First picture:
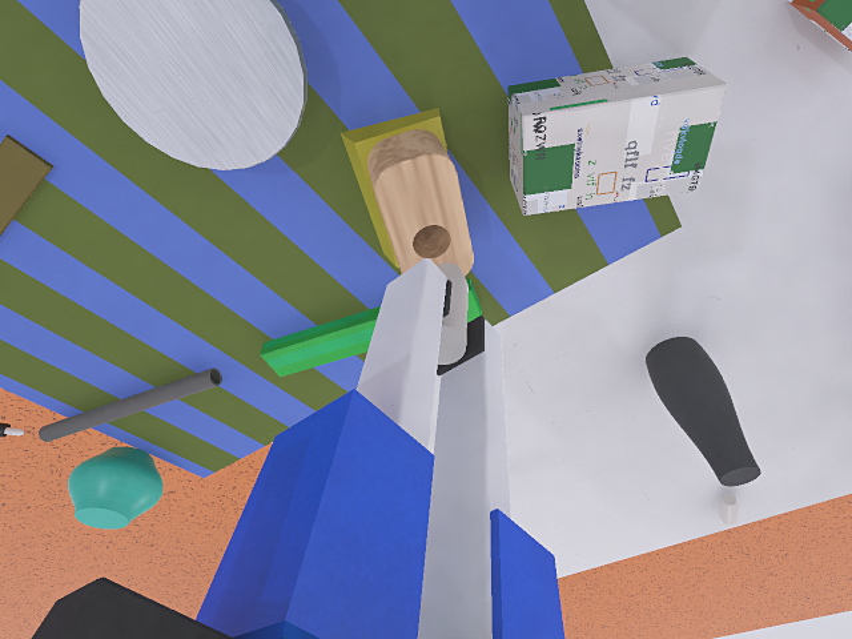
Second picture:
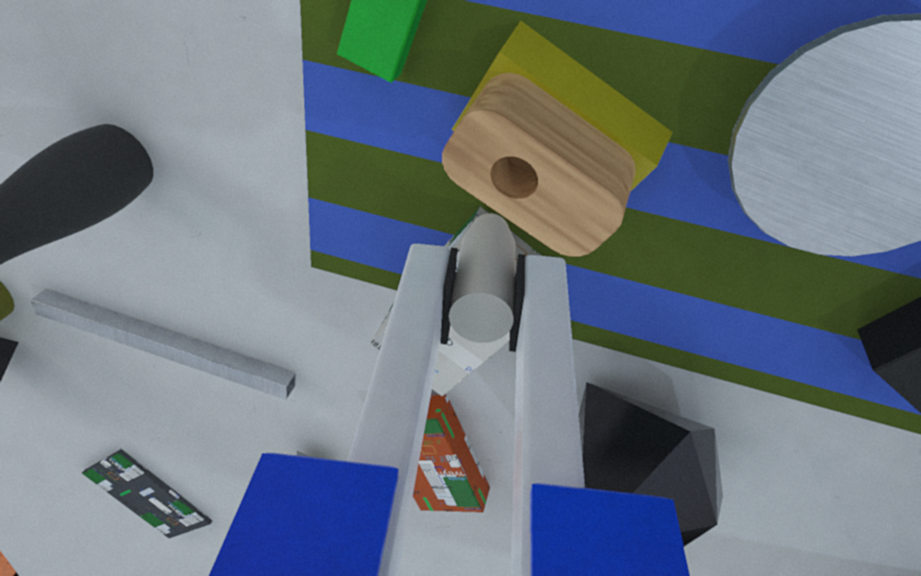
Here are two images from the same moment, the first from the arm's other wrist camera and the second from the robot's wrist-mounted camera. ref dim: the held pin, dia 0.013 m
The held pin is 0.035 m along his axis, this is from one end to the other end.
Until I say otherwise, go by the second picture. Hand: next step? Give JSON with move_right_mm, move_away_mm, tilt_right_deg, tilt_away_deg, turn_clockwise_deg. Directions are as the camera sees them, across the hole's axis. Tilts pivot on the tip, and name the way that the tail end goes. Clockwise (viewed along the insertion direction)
{"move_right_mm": -0.5, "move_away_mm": -1.0, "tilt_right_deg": -11, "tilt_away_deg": 14, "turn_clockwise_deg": 0}

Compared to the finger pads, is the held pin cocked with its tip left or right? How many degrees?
0 deg
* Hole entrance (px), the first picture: [431, 242]
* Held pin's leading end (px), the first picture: [448, 275]
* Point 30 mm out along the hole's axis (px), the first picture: [452, 294]
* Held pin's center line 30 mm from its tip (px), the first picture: [442, 333]
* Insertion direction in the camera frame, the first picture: [-0.20, -0.64, 0.74]
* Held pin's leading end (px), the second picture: [490, 229]
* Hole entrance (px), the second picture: [514, 178]
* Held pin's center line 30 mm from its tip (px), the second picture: [482, 303]
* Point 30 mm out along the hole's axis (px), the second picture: [478, 247]
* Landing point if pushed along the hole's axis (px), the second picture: [514, 181]
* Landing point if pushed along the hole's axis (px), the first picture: [433, 239]

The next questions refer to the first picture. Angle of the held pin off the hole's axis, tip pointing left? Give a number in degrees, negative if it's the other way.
-14

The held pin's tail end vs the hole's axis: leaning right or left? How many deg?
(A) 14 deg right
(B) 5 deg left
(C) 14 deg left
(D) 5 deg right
C

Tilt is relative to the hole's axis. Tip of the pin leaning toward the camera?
No
